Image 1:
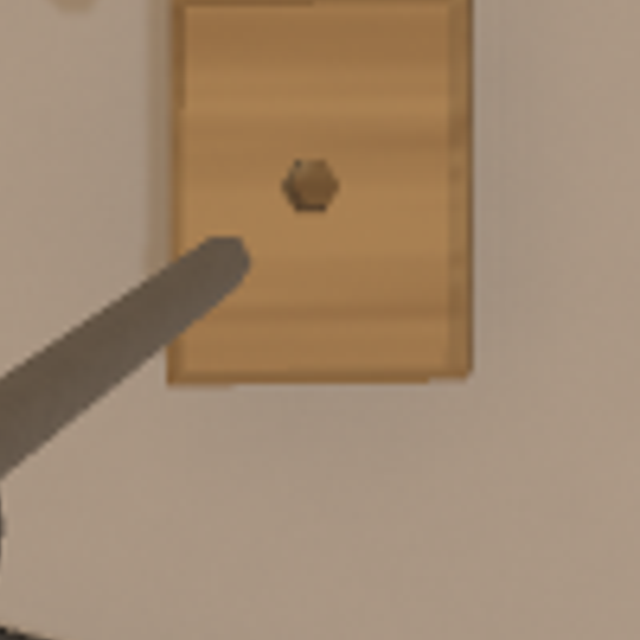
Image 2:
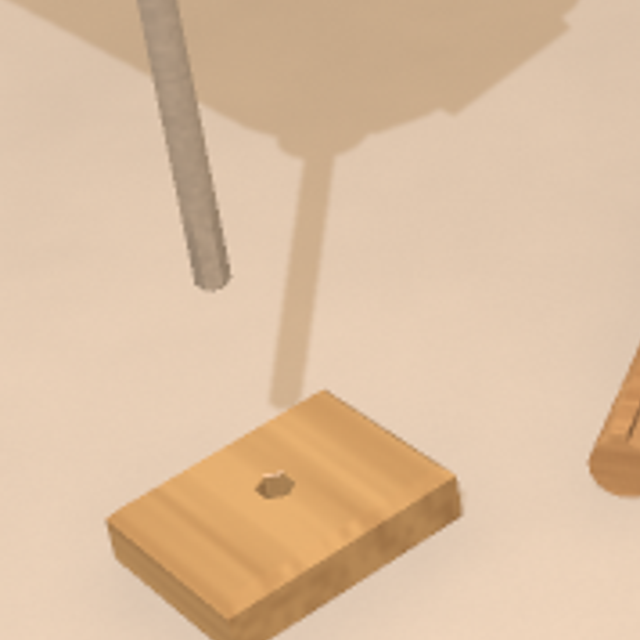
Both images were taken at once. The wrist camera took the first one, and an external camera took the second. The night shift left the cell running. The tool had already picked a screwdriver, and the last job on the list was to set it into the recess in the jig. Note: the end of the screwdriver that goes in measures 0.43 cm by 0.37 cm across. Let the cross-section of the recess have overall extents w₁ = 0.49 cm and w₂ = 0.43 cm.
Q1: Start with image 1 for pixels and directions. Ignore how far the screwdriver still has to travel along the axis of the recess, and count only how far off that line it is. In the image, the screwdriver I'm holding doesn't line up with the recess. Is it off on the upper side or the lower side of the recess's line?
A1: lower
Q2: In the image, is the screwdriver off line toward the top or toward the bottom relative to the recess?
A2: Toward the bottom
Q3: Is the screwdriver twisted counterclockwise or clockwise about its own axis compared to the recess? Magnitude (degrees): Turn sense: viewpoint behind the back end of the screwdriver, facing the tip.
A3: Hard to tell from this view: somewhere between 6° clockwise and 24° counterclockwise. I'd look again from closer, or from another side.
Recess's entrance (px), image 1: (309, 186)
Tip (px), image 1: (225, 261)
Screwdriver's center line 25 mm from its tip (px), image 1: (148, 317)
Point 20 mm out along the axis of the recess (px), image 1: (267, 216)
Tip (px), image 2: (213, 282)
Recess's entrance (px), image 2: (275, 485)
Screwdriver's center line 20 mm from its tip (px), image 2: (183, 132)
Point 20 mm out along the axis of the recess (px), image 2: (248, 349)
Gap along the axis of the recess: 30 mm
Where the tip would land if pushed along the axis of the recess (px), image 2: (254, 488)
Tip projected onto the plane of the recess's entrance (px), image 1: (293, 211)
